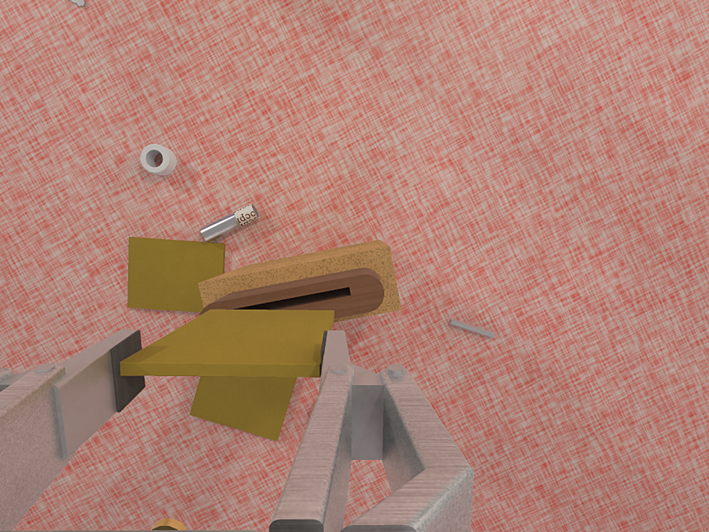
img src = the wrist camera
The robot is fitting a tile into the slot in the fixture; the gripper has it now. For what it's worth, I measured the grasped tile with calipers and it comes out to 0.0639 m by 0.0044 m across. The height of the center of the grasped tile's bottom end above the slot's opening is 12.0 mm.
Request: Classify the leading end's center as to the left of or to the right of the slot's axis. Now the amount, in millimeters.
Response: 8 mm left
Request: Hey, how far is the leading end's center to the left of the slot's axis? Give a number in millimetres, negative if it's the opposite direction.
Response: 8
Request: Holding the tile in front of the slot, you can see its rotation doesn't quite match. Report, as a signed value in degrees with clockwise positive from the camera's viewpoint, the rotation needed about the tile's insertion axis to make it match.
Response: -11 degrees
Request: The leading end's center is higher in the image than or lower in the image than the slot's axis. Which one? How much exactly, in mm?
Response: 4 mm lower
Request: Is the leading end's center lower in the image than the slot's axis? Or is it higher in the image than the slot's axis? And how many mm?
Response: 4 mm lower
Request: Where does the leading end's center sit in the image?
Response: (272, 313)
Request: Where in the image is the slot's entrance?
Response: (292, 302)
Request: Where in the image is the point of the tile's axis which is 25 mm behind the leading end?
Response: (261, 325)
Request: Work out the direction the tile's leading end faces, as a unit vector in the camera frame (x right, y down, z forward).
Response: [0.00, -0.10, 1.00]
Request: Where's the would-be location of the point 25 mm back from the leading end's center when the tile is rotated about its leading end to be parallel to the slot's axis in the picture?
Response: (261, 325)
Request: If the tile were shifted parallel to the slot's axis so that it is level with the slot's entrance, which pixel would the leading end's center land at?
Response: (276, 309)
